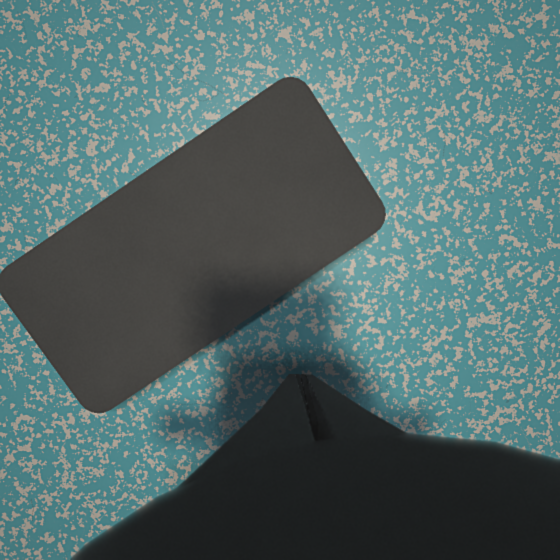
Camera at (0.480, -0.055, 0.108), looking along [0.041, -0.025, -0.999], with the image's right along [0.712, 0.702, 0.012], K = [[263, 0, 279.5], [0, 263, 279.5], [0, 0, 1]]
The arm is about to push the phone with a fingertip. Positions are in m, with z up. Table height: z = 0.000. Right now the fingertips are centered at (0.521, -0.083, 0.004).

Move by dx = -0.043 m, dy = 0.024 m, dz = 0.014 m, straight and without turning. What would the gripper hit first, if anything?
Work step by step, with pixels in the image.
Path of the gripper's tip: (299, 391) to (262, 274)
Height above the table: 0.004 m to 0.019 m
Nothing is in the way.
Answer: Nothing
